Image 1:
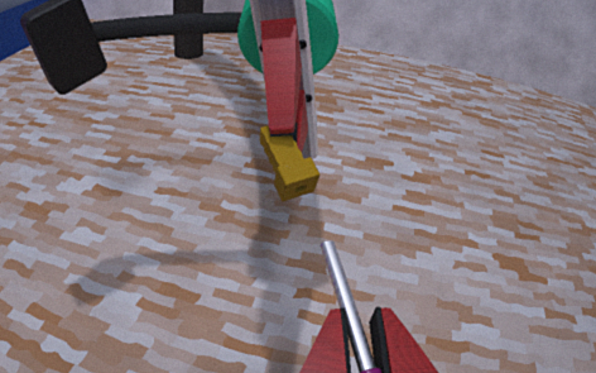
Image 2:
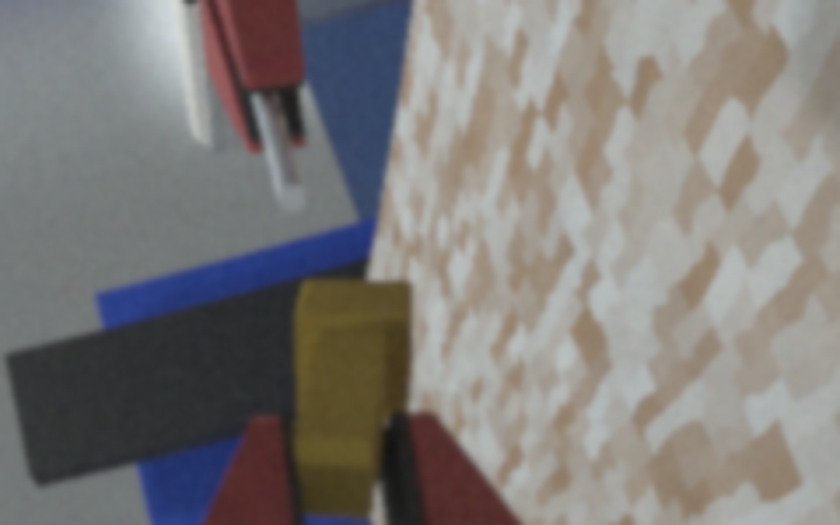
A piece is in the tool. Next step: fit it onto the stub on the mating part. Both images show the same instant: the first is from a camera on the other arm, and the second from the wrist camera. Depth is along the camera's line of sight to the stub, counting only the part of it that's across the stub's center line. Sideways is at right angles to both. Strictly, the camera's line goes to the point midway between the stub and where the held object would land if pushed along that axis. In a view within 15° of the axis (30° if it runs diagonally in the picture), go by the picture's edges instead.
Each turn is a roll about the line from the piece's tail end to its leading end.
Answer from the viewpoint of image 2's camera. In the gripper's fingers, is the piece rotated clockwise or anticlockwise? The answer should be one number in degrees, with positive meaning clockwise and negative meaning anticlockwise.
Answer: -7
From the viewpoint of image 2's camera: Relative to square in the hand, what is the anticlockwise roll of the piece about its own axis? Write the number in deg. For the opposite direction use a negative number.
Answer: 7
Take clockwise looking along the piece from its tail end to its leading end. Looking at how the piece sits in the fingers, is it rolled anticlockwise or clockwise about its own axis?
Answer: Anticlockwise
